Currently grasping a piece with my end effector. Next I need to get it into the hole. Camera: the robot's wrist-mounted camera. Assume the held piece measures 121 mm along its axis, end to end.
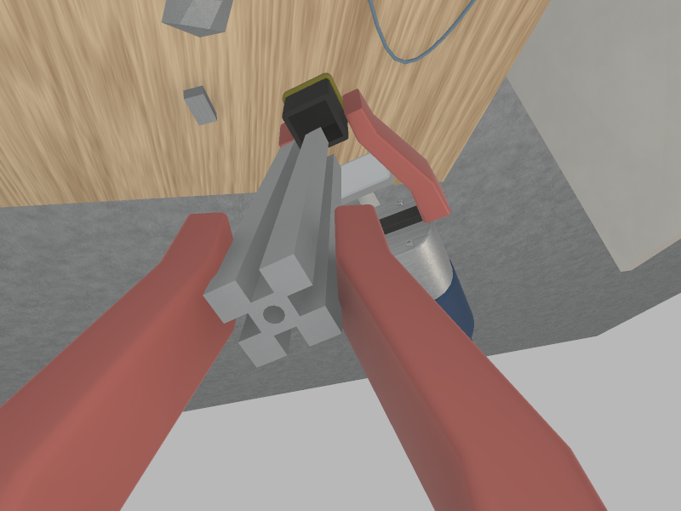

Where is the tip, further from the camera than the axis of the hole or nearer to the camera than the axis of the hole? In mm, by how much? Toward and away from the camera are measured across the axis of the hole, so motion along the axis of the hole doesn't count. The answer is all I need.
Further, 0.8 mm
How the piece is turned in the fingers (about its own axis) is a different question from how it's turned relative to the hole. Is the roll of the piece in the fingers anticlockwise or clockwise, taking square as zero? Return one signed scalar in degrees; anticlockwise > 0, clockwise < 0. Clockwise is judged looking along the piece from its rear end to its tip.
23
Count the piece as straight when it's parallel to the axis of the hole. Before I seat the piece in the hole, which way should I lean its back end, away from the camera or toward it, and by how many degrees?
Away from the camera, by 14 degrees.
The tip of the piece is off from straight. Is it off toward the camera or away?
away
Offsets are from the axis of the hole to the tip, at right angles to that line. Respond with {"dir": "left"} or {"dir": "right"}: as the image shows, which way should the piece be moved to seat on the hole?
{"dir": "right"}
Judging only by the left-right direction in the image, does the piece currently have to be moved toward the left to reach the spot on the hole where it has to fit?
No
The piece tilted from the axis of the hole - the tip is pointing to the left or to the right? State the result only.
Right
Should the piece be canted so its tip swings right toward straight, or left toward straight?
Left
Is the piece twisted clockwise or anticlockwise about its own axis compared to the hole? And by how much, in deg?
Anticlockwise, 1°
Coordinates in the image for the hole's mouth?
(315, 127)
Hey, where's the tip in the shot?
(311, 158)
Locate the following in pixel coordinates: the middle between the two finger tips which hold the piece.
(286, 248)
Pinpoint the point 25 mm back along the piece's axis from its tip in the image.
(307, 174)
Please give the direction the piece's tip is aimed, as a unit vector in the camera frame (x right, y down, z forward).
[0.00, -0.45, 0.89]
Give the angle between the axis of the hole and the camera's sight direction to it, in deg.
25°
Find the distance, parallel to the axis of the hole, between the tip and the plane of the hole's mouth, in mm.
30.1 mm
